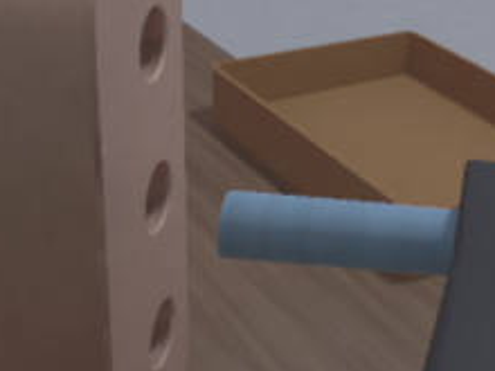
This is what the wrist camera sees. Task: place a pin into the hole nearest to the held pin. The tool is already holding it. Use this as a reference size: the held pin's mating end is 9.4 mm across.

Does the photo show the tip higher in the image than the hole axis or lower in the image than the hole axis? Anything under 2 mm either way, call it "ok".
Lower
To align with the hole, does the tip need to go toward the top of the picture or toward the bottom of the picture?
Up
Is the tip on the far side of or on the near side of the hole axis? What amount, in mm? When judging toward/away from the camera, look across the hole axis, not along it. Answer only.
Near side, 3 mm
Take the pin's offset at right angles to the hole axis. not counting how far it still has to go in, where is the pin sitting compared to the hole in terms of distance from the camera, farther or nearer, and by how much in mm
nearer, 3 mm
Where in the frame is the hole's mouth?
(159, 196)
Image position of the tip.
(226, 224)
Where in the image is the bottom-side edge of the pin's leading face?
(221, 257)
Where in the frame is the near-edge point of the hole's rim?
(147, 195)
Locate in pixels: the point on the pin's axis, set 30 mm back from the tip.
(438, 241)
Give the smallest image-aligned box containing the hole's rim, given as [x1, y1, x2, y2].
[146, 162, 170, 231]
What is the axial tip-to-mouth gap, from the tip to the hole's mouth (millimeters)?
11 mm
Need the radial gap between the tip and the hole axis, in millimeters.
4 mm
